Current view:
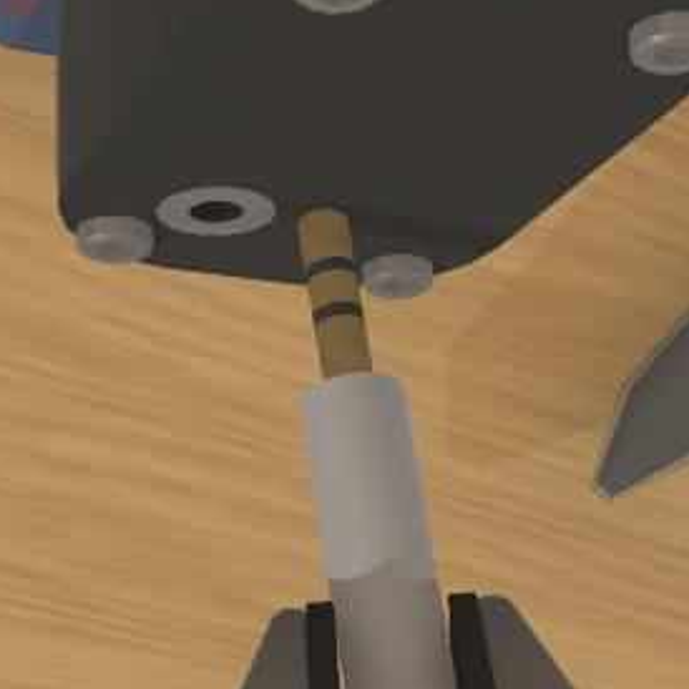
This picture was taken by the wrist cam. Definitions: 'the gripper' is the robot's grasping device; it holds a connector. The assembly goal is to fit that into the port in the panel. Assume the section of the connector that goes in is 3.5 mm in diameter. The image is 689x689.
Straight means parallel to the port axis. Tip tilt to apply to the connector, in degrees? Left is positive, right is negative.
-6°

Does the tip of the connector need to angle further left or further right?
Further right

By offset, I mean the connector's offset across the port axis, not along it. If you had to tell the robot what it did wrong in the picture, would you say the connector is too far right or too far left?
I'd say it's too far right.

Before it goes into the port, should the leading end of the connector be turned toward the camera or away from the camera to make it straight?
toward

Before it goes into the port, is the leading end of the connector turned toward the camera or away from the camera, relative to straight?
away

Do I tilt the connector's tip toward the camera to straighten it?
Yes.
